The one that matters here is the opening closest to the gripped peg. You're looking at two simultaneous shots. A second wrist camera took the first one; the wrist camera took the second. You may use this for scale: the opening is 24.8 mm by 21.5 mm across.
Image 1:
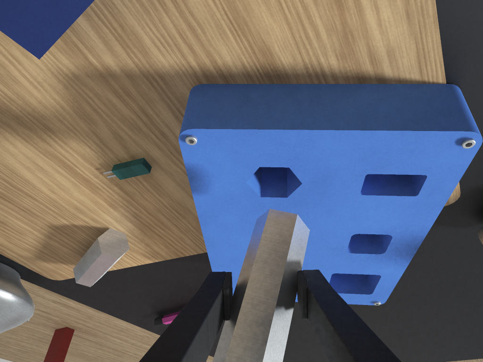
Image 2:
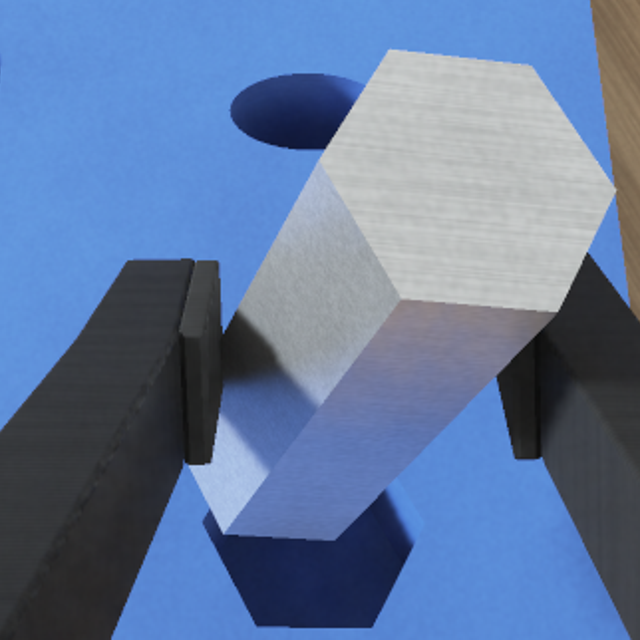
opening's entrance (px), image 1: [274, 183]
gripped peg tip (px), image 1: [282, 224]
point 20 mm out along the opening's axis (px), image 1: [273, 221]
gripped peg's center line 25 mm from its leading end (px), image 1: [268, 279]
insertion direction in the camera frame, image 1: [0.07, -0.78, 0.63]
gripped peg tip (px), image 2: [279, 437]
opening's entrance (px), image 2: [313, 523]
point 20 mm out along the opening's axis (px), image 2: [319, 470]
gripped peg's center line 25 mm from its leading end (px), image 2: [340, 353]
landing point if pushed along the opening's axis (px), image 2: [276, 490]
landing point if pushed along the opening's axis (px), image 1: [283, 188]
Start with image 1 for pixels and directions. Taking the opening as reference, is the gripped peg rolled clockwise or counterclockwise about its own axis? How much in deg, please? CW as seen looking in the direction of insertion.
0 degrees
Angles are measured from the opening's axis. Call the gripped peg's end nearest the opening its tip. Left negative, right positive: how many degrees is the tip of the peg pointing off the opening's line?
12°
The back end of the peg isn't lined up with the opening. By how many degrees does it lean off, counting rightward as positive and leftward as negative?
-12°
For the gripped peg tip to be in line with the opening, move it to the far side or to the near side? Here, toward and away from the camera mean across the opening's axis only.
near side
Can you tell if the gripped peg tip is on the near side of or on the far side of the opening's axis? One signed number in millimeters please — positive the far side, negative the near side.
+3.5
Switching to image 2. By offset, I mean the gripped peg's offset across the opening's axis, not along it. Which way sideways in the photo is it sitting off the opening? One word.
left
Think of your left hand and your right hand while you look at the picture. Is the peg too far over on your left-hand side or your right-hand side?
It's too far over on the left-hand side.
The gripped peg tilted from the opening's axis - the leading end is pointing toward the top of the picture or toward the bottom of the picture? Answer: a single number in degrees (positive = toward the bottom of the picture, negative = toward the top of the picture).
0
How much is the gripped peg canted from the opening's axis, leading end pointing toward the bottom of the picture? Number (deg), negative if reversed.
0
